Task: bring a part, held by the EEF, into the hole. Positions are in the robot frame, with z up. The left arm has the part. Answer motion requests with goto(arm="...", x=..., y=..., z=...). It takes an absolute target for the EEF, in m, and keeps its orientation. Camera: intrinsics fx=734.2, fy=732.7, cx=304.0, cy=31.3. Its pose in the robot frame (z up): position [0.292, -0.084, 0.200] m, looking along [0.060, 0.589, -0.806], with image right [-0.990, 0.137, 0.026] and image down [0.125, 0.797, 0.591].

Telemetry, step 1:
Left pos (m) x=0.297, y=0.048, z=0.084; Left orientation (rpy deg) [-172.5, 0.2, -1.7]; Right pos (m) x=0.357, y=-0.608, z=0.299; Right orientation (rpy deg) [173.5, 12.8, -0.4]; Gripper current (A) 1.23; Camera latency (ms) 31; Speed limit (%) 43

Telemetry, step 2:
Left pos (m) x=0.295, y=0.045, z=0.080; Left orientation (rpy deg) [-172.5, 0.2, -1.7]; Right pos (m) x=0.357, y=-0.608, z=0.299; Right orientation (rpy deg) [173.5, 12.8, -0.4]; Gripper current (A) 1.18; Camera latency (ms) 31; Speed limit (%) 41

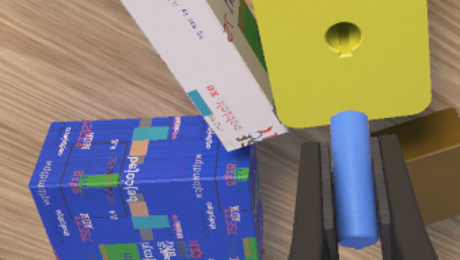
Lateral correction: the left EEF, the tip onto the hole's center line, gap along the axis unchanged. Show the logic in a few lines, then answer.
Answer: Now at x=0.295, y=0.045, z=0.080
Move by x=-0.001, y=-0.001, z=0.000
x: 0.295 - 0.001 = 0.294
y: 0.045 - 0.001 = 0.044
z: 0.080 + 0.000 = 0.080
Final answer: goto(arm="left", x=0.294, y=0.044, z=0.080)
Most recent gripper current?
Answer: 1.18 A
